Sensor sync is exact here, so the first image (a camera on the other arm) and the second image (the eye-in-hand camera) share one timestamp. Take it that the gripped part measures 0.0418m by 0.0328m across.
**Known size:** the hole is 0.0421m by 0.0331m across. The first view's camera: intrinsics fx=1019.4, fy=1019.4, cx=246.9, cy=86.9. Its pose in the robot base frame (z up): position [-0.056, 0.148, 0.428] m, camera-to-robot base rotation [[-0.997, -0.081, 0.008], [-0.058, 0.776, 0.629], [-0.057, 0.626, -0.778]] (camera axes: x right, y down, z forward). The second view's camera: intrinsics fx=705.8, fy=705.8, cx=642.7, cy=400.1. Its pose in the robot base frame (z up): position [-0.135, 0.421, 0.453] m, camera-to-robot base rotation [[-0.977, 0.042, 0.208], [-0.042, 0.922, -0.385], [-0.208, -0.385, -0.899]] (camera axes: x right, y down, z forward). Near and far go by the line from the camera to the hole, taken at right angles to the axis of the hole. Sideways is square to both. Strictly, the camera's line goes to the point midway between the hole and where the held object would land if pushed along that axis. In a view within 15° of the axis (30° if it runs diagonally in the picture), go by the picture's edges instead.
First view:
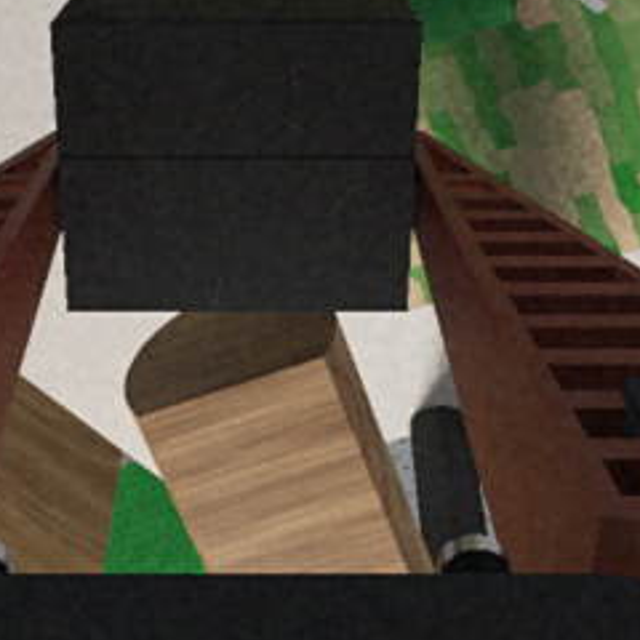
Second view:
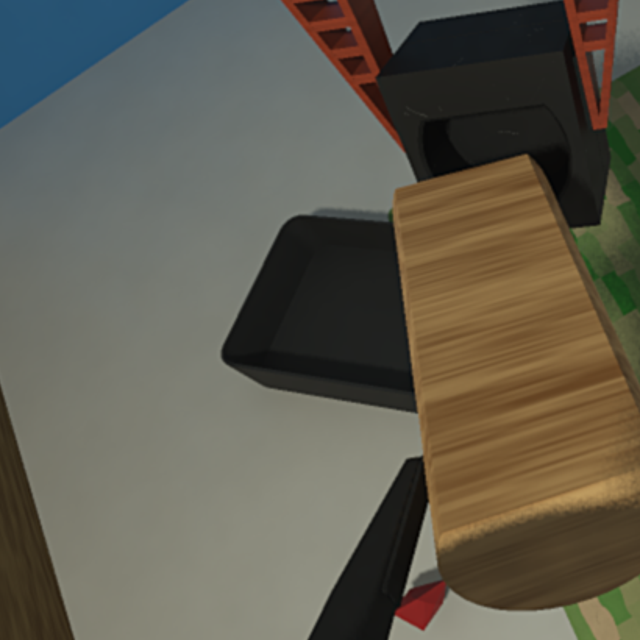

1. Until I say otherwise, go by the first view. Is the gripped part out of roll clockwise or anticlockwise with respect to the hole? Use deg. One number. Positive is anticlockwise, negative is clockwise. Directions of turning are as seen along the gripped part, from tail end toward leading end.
-2
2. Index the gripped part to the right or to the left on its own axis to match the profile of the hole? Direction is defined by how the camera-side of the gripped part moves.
Left
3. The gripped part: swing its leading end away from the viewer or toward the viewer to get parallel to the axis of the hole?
Away
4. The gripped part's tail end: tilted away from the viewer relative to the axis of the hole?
Yes
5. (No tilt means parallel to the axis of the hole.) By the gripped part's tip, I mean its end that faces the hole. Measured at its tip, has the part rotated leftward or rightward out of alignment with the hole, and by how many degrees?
Leftward, 20°
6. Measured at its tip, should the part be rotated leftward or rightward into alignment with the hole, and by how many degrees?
Rightward, 20°
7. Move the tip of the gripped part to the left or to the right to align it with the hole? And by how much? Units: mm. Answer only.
Right, 2 mm
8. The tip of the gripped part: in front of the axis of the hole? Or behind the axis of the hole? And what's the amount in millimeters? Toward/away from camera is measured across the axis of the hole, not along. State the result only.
Behind, 3 mm
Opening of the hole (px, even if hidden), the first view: [238, 236]
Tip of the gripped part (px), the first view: [229, 348]
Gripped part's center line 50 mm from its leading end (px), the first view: [314, 548]
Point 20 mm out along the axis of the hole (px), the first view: [238, 337]
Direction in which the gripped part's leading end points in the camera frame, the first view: [-0.34, -0.88, -0.32]
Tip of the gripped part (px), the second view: [475, 212]
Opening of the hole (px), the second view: [495, 157]
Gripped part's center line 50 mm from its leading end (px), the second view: [507, 325]
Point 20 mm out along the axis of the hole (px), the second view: [481, 192]
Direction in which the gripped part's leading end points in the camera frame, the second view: [-0.30, -0.67, 0.67]
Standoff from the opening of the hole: 24 mm
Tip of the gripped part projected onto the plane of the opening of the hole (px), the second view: [492, 168]
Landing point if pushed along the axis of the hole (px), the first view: [228, 228]
